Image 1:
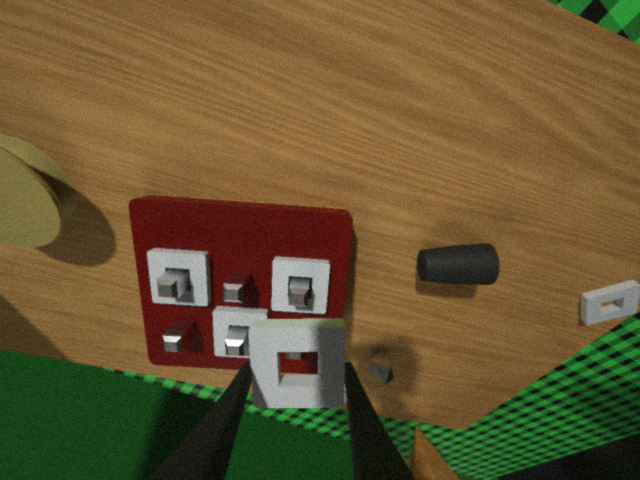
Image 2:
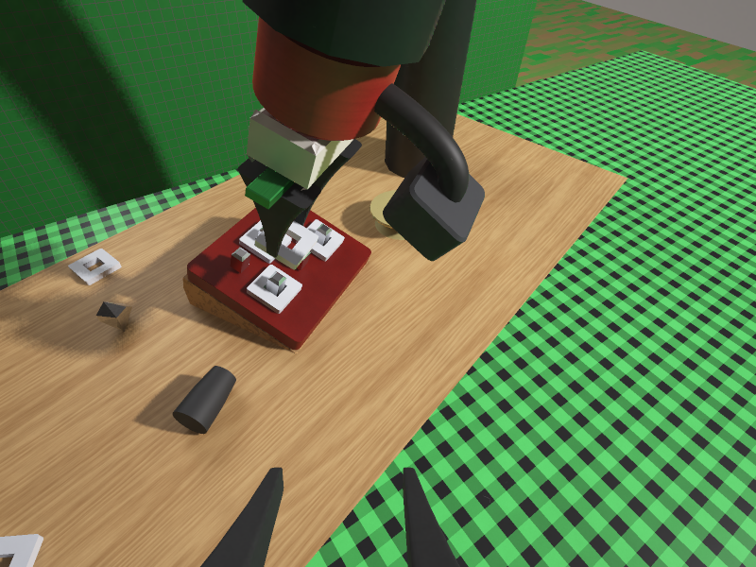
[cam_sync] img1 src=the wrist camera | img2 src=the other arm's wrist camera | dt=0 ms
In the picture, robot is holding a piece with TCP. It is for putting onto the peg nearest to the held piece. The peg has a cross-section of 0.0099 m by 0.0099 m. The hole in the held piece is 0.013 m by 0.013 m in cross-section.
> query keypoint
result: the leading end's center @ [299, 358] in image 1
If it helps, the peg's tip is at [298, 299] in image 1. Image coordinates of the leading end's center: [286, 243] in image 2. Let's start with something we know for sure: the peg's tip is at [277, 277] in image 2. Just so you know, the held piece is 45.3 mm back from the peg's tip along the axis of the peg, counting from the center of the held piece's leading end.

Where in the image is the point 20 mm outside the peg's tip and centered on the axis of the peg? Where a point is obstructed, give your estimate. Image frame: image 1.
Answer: [294, 321]
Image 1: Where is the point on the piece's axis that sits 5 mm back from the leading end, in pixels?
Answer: [298, 368]
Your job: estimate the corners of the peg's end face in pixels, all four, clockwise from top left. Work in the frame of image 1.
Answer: [292, 293], [304, 294], [303, 304], [291, 304]
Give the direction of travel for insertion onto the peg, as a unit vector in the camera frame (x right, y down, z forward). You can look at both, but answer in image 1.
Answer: [0.00, -0.30, 0.95]
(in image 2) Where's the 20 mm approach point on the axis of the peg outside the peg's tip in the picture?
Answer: [281, 261]
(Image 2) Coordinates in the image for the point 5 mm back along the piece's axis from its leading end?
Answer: [287, 238]
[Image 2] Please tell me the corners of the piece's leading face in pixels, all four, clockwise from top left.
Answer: [278, 217], [317, 241], [294, 270], [253, 245]
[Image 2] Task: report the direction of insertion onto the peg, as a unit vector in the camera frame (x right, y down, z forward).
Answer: [-0.31, 0.55, 0.77]
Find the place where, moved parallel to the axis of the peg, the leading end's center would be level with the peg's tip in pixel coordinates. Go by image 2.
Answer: [277, 281]
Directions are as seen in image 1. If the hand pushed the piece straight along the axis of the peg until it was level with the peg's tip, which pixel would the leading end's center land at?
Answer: [305, 295]
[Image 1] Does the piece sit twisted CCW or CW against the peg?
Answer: It sits twisted 4° CCW.
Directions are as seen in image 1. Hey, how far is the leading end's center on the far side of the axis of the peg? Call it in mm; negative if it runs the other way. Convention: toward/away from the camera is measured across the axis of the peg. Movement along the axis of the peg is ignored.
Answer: -2
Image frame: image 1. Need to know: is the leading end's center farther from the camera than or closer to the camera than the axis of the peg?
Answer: Closer
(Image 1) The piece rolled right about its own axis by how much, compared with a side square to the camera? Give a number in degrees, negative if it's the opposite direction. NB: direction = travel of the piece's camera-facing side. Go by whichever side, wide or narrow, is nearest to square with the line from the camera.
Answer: -7
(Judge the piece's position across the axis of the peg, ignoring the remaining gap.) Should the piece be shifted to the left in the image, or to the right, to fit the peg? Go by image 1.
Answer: It should be shifted to the left.
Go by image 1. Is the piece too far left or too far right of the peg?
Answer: right
